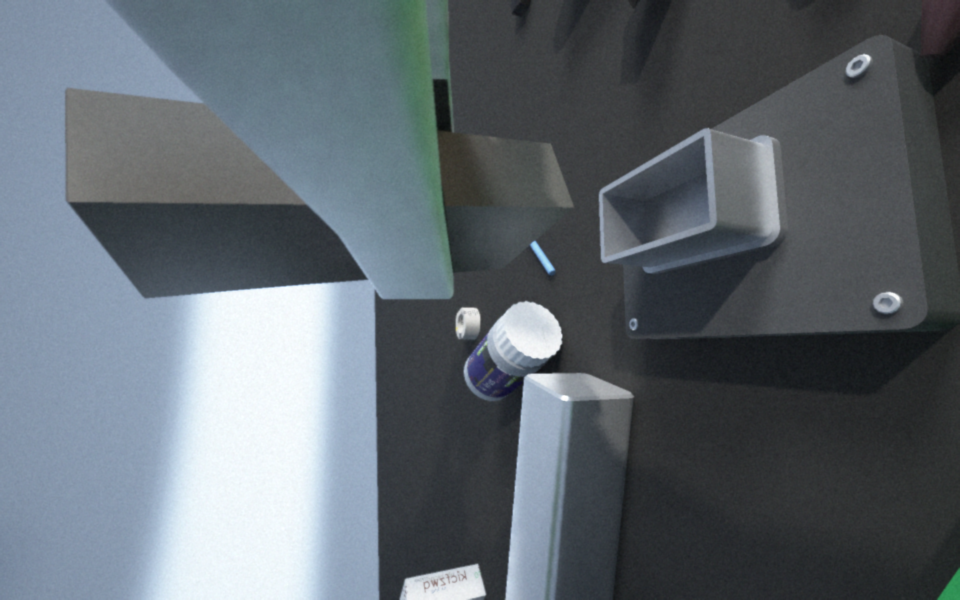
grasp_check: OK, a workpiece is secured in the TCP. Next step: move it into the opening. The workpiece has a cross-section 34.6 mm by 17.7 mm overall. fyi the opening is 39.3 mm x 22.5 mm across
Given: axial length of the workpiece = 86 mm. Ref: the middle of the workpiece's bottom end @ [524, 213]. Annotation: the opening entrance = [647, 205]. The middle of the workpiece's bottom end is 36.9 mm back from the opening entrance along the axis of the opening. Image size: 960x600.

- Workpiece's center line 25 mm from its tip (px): [442, 213]
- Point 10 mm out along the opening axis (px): [619, 200]
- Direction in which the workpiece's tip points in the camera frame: [0.86, -0.11, 0.50]
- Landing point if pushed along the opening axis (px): [631, 228]

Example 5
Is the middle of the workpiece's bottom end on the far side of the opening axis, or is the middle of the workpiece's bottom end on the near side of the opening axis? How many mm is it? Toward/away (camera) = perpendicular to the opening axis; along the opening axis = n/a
4.1 mm to the far side

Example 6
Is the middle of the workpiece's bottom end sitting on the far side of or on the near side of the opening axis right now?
Far side

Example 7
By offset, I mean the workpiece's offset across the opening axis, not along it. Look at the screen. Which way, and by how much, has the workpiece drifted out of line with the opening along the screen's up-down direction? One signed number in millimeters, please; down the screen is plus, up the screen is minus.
+7.3 mm

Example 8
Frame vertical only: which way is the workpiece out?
Toward the bottom

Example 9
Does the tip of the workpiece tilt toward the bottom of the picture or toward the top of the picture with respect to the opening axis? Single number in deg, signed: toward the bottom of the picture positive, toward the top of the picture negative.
-6

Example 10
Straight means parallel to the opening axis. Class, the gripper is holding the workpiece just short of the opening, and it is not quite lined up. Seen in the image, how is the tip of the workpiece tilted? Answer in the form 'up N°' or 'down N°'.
up 6°

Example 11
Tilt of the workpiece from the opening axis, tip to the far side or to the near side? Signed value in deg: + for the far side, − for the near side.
+12

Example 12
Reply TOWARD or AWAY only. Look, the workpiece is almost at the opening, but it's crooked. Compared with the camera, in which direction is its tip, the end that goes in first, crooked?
AWAY

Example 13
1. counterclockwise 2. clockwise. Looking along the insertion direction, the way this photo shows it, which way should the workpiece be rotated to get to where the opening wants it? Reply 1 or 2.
2

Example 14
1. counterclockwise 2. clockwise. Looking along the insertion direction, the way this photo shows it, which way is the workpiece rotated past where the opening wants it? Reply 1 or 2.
1
